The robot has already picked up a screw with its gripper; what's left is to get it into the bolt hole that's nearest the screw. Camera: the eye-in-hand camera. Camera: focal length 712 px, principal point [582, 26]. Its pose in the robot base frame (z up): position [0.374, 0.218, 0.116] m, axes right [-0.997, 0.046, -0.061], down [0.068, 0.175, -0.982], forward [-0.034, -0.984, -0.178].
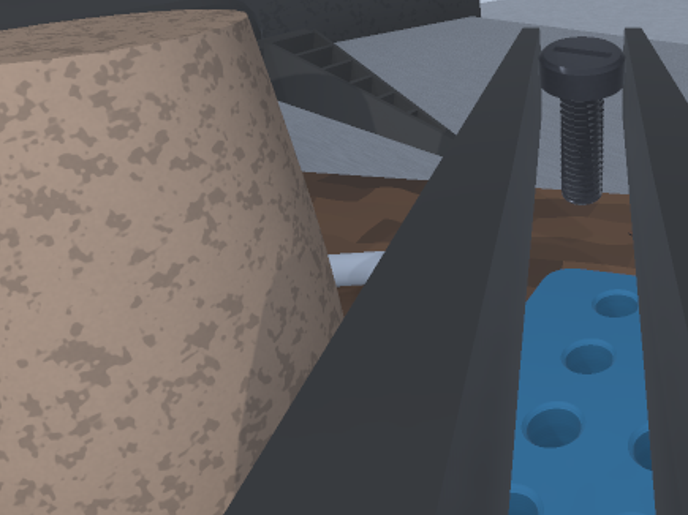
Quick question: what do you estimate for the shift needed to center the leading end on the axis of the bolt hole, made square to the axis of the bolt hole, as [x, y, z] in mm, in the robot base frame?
[0.7, -0.1, 0.0]

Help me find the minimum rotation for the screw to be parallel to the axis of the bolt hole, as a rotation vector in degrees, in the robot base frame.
[13, 3, 0]

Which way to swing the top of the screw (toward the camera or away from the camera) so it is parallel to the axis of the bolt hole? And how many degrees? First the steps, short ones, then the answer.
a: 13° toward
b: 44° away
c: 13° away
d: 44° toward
If it were straight, the screw would be seen about 67° from end-on
It's seen about 54° from end-on
Its top leans 67 - 54 = 13° toward the camera, so its leading end points away from the camera
Answer: c

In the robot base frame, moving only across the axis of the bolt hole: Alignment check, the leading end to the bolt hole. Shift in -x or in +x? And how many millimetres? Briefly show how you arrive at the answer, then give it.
Move right ≈ -0.7 mm, along [-1.00, 0.02, 0.00]
Move away from the camera ≈ 0.0 mm, along [-0.02, -1.00, 0.00]
x: -0.7 × -1.0 + 0.0 × -0.02 = 0.7 mm
Answer: 0.7 mm +x
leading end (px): [581, 193]
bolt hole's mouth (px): [588, 355]
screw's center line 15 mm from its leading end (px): [581, 125]
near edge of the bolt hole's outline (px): [589, 371]
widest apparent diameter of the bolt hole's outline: 48 px
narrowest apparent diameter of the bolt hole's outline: 30 px
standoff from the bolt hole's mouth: 34.3 mm
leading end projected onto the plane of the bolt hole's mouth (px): [592, 355]
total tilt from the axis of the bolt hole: 13°
